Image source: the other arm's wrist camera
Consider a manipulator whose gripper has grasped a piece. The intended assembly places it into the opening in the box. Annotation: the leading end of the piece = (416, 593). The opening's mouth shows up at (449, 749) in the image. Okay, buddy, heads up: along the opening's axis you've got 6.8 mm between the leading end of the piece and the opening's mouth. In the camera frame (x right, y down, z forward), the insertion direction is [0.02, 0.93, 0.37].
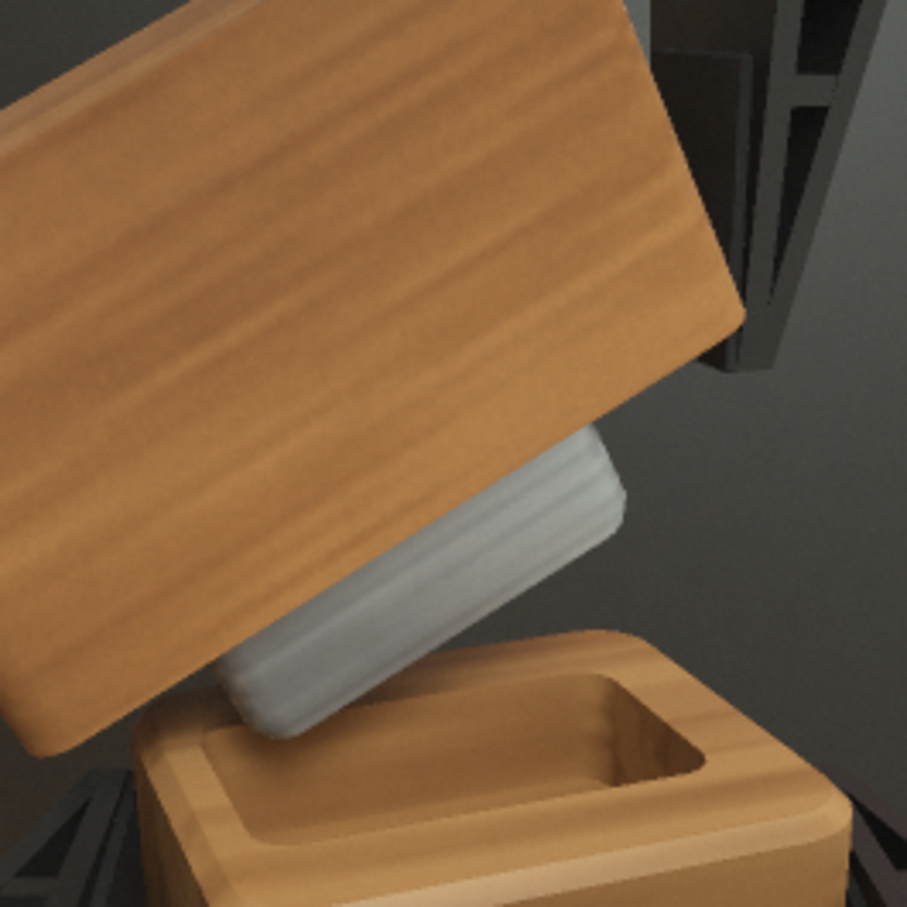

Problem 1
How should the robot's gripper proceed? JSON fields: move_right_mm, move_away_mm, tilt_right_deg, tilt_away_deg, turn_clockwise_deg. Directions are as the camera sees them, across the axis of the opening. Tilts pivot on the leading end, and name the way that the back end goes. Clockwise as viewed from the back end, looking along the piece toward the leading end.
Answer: {"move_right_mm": 2.2, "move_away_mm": -12.9, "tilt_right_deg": 25, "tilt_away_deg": 9, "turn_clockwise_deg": 0}
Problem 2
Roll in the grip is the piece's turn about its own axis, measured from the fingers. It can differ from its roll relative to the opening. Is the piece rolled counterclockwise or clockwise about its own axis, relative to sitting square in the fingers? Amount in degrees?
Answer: 1° clockwise
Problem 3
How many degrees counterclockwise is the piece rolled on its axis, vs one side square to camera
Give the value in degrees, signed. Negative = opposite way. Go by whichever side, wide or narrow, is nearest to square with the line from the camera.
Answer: 8
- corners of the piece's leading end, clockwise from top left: (218, 660), (536, 460), (634, 520), (276, 749)
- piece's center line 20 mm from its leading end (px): (291, 366)
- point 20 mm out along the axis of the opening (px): (445, 469)
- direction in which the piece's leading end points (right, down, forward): [0.43, 0.77, 0.46]
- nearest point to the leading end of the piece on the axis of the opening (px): (447, 659)
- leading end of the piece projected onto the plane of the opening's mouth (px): (417, 677)
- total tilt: 26°
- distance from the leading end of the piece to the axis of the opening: 13.1 mm
